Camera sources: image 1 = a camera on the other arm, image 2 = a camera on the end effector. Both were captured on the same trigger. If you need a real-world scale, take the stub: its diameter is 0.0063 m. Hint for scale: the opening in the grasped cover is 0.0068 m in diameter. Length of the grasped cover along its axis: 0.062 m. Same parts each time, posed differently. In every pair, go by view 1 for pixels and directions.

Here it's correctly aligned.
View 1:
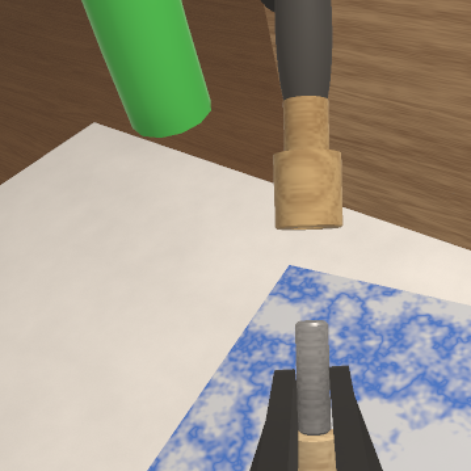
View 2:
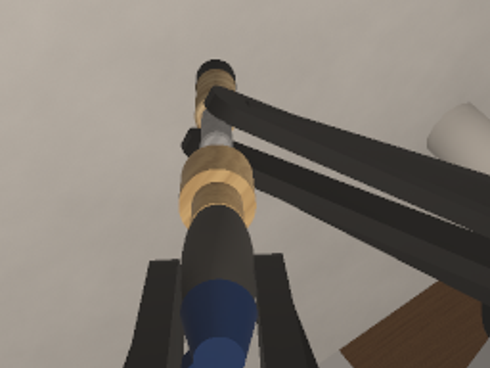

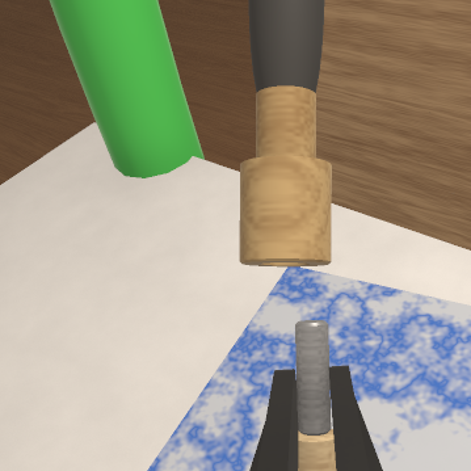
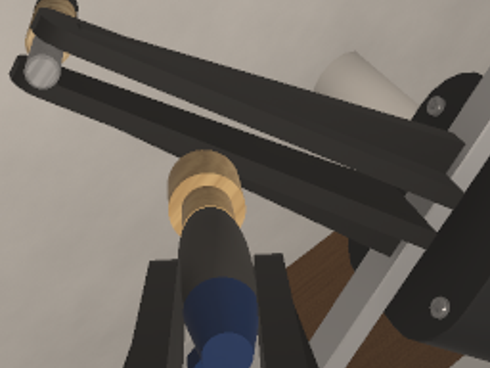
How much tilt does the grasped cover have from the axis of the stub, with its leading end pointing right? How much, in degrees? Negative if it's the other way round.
-2
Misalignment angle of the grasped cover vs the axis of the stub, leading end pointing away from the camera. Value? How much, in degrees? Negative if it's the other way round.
-4
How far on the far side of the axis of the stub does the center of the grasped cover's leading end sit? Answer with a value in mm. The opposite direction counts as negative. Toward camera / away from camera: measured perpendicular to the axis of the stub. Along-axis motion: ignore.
-32.4
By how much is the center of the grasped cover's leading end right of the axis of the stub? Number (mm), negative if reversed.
-3.9
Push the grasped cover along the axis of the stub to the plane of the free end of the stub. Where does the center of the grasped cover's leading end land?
[287, 343]

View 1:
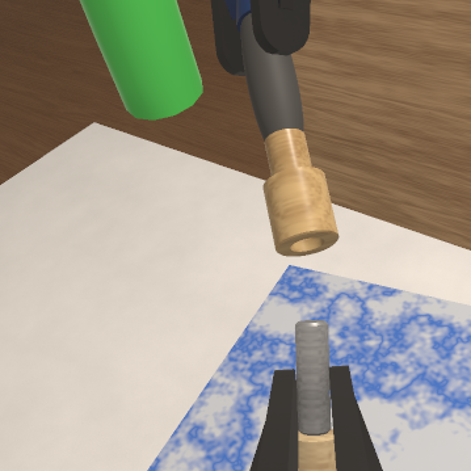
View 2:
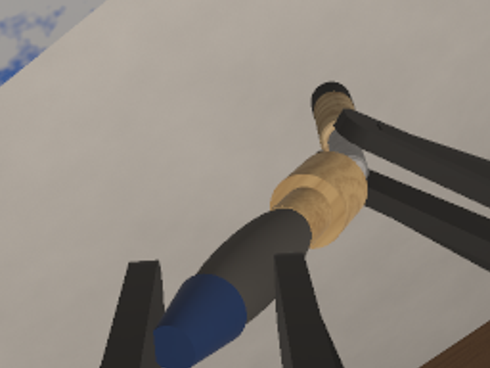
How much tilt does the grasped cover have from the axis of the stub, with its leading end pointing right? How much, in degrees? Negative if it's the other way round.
10
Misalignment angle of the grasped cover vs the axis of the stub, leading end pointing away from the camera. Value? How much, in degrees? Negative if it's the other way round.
-19
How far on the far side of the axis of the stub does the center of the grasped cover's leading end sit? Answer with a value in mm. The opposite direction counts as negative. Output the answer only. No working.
5.1
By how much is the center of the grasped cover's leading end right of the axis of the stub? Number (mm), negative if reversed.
-0.4
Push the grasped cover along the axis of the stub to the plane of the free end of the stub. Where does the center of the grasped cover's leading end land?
[309, 318]

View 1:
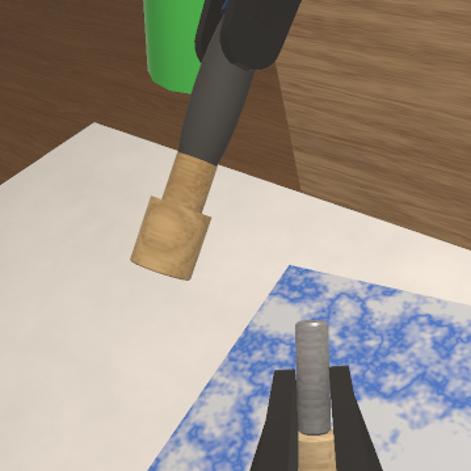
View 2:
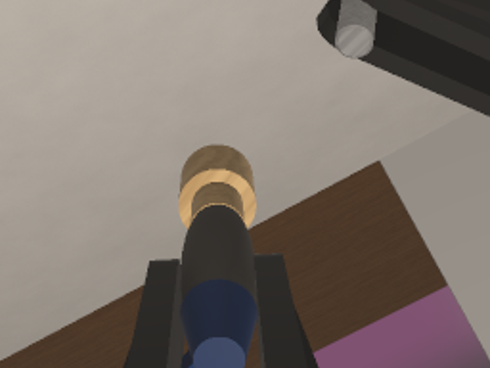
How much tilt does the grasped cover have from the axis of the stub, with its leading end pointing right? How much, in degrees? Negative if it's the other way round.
-21
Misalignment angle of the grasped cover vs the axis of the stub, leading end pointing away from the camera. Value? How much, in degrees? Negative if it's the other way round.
3
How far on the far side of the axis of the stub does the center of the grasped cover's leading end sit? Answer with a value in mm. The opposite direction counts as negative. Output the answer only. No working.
11.8
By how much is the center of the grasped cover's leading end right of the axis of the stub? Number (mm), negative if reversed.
-28.8
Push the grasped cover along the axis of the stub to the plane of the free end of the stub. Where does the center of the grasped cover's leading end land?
[162, 321]
